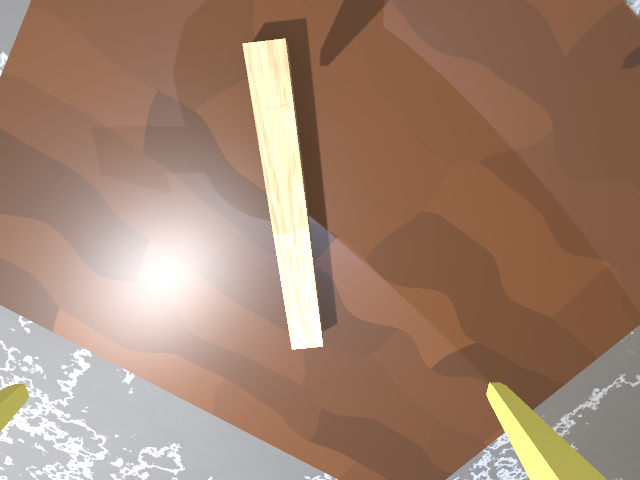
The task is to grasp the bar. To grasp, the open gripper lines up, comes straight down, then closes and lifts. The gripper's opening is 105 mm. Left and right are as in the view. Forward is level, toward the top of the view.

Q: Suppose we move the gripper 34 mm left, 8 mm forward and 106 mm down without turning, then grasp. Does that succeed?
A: Yes

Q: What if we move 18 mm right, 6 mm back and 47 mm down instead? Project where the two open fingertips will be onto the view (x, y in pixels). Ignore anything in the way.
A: (182, 302) and (475, 302)

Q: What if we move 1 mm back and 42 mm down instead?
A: (121, 299) and (431, 299)
